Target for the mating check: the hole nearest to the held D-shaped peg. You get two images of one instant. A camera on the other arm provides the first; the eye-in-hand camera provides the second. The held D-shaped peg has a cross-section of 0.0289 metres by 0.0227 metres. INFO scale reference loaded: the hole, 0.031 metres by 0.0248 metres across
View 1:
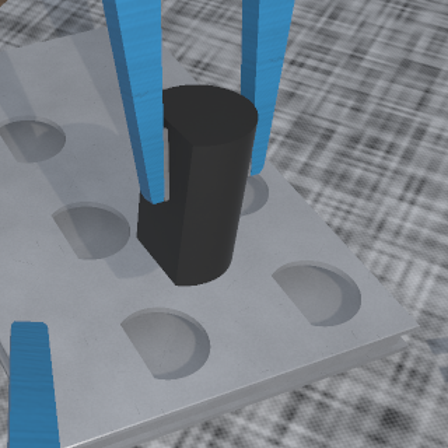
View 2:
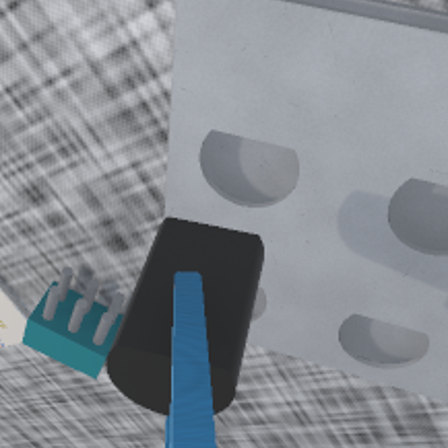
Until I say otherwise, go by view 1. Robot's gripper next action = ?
Tilt the held D-shaped peg's tail end 3° right and 4° toward the camera, pivoting on its leading end. Then slide it straight in.
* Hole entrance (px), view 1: (162, 342)
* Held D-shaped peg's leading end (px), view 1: (180, 253)
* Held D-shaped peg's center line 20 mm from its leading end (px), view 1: (188, 194)
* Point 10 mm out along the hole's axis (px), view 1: (166, 321)
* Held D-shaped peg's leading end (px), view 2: (209, 249)
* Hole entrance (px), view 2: (248, 165)
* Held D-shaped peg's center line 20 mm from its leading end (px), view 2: (193, 303)
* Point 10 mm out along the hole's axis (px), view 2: (239, 184)
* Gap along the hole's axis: 39.8 mm
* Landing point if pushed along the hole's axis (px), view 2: (247, 165)
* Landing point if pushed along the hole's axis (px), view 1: (162, 342)
